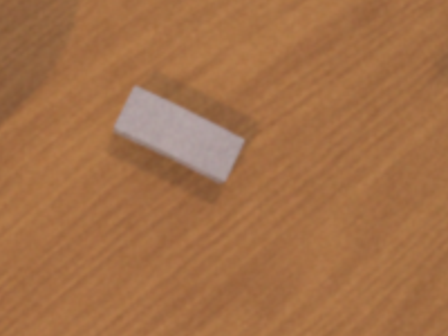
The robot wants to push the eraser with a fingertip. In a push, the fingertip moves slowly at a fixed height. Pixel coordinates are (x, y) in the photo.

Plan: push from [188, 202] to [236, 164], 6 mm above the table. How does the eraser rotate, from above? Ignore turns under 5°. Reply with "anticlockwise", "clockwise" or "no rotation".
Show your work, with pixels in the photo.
In the photo, it goes mostly right.
The center of mass is at [178, 134].
The push's line passes below the center of mass.
Pushing right, below the center of mass, turns it counterclockwise.
Answer: anticlockwise
